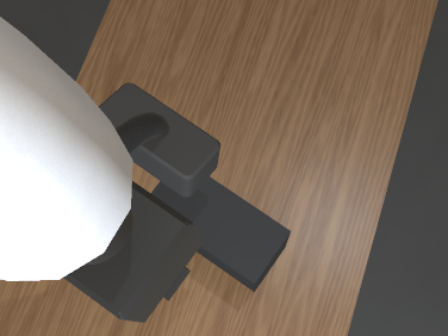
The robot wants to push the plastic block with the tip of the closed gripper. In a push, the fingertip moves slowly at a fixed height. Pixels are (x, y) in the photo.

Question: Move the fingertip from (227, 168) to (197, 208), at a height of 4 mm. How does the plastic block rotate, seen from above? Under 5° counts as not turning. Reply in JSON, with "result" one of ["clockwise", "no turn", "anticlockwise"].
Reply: {"result": "anticlockwise"}

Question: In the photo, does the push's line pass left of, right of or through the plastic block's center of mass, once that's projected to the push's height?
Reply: Left of it

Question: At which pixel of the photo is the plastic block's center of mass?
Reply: (219, 228)

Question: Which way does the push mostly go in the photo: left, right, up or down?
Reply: down
